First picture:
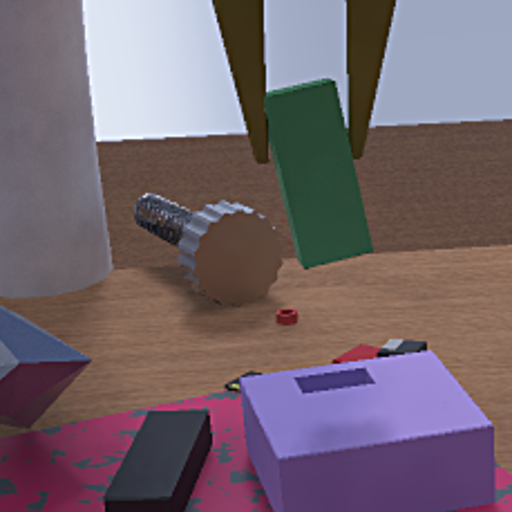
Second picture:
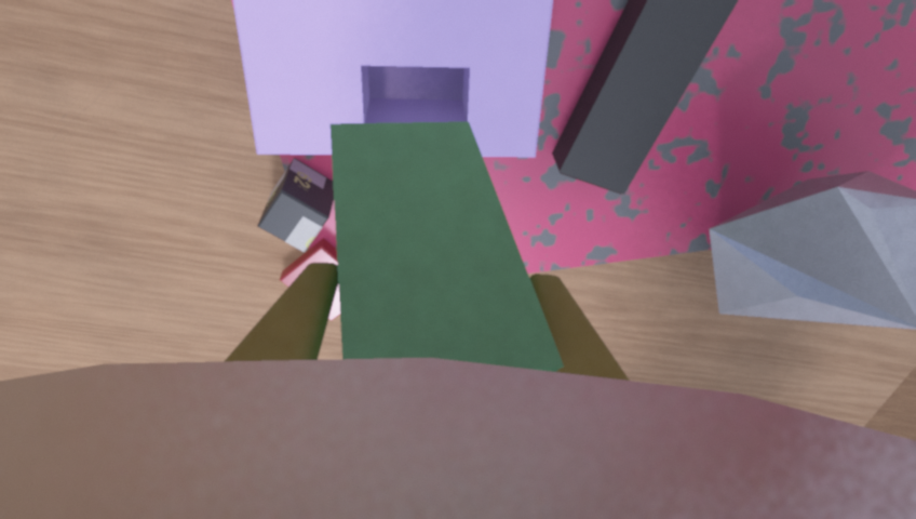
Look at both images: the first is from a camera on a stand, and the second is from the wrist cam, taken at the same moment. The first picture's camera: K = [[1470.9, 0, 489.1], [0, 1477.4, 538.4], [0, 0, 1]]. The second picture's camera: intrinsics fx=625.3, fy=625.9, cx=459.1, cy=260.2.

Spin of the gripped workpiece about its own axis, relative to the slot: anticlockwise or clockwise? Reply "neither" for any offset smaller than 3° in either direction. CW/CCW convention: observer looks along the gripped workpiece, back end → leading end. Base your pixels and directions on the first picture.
neither
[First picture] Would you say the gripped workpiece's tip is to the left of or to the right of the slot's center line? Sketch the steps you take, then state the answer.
Leading end at (335,257), slot at (334,380)
Gap along the axis ≈ 49.5 mm
Pushed straight in, it lands at (345,385)
Its miss has a component of 10.4 px to the right
Scale that way ≈ 2.66 px/mm
Offset = 10.4 / 2.66 = 3.9 mm
=> right
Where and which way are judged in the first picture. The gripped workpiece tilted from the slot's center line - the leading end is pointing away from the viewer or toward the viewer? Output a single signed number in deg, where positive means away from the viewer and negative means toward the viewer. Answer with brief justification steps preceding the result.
If it were straight, the gripped workpiece would be seen about 72° from end-on
It's seen about 78° from end-on
Its back end leans 78 - 72 = 6° away from the viewer, so its leading end points toward the viewer
=> -6
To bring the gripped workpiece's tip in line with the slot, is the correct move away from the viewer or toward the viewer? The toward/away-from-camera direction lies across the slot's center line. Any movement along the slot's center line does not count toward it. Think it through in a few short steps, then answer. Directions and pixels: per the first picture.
The first picture: leading end at (335,257), slot at (334,380)
The second picture: leading end at (399,155), slot at (415,98)
Let g be the gap along the axis, d the offset away from the first picture's camera, and s the offset to the right in the first picture
s ≈ 3.9 mm
In the first picture it looks 43.7 mm out along the axis: 0.93 g + 0.38 d = 43.7
In the second picture it looks 10.7 mm out along the axis: 0.34 g + 0.93 d - 0.17 s = 10.7
Solving: g = 49.4 mm, d = -5.8 mm
=> away
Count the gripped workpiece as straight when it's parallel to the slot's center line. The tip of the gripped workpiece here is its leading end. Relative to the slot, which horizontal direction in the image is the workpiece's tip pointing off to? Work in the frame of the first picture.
Right
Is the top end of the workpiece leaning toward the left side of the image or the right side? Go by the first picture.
Left side
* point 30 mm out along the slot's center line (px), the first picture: (328,304)
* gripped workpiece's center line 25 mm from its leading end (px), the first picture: (319,188)
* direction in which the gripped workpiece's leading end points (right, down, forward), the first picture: [0.19, 0.89, 0.41]
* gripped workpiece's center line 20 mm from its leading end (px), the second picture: (412,218)
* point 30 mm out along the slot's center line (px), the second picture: (414,145)
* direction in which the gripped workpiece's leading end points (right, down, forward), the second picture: [-0.18, -0.65, 0.74]
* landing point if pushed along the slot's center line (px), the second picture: (405,74)
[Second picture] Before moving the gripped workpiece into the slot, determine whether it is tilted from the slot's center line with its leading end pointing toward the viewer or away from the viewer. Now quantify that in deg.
7° toward
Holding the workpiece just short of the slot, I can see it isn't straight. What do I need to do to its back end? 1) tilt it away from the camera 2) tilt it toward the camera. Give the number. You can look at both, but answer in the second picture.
2
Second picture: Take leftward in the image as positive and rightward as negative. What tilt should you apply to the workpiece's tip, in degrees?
-8°
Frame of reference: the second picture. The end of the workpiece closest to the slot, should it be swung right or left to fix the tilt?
It should be swung right.
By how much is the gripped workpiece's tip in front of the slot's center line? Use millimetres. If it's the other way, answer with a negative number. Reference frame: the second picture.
6.2
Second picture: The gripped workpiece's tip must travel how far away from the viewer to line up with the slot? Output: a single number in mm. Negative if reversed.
6.2
